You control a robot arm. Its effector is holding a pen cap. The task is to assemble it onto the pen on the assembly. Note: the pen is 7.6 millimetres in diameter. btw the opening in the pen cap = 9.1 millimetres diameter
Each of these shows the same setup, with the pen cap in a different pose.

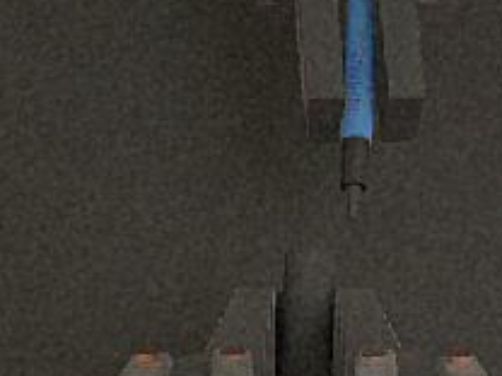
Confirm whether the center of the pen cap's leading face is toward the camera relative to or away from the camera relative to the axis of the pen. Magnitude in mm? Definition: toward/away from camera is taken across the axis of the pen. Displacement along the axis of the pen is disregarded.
toward, 1 mm
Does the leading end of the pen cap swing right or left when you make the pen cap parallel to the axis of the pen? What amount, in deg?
right, 1 degree
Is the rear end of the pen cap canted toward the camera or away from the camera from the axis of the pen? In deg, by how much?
away, 4 degrees
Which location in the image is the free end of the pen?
(352, 219)
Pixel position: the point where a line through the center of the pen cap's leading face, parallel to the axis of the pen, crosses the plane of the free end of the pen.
(313, 216)

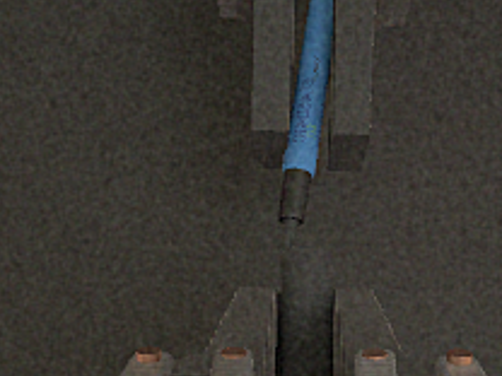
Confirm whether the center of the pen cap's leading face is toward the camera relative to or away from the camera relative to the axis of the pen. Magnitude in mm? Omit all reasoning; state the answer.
toward, 6 mm
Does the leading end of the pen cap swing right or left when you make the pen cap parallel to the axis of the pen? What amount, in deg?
right, 8 degrees
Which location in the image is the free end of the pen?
(285, 253)
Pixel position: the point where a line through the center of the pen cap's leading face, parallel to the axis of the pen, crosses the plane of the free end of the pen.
(307, 250)

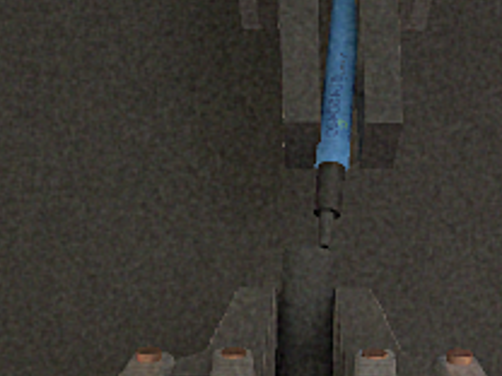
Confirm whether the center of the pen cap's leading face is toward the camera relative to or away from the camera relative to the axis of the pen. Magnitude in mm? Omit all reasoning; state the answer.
0 mm
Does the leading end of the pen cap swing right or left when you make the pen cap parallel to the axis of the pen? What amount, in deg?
right, 5 degrees
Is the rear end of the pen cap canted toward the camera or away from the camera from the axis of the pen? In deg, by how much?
away, 5 degrees
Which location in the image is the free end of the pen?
(324, 246)
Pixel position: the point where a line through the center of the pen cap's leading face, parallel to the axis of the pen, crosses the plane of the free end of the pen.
(308, 245)

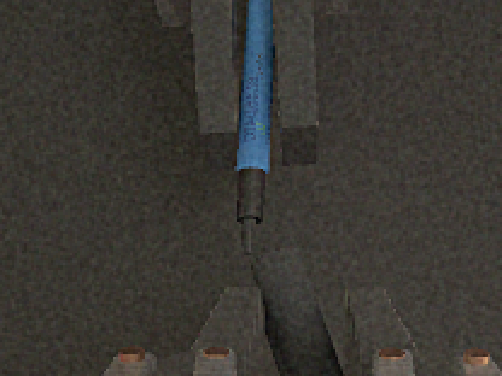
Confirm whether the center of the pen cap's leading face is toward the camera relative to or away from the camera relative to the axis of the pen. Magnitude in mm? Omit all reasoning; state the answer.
toward, 5 mm
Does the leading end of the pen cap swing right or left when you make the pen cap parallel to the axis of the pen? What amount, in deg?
right, 21 degrees
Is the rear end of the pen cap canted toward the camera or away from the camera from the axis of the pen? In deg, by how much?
0 degrees
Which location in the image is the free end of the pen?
(247, 253)
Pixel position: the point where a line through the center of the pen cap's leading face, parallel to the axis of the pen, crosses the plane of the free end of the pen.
(274, 248)
